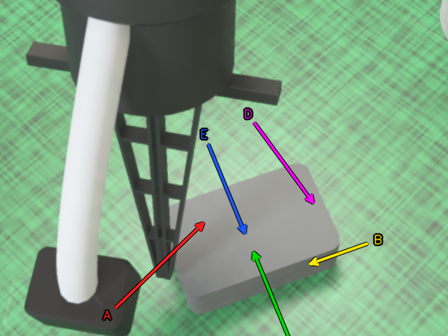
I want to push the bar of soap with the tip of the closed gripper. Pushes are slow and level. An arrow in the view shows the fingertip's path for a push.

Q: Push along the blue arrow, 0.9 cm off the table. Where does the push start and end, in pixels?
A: From (208, 144) to (244, 232)

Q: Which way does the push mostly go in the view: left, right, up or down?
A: down

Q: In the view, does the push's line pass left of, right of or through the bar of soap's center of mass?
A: Through it

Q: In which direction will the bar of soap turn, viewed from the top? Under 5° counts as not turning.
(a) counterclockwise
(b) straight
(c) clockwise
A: b
